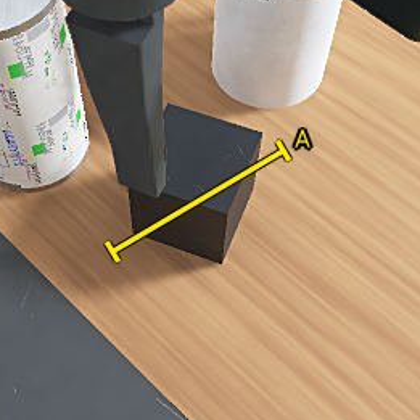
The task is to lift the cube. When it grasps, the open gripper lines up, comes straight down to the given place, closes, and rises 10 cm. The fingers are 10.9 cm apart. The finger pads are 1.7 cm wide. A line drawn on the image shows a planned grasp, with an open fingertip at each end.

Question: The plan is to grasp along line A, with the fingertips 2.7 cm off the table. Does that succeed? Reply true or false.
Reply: true
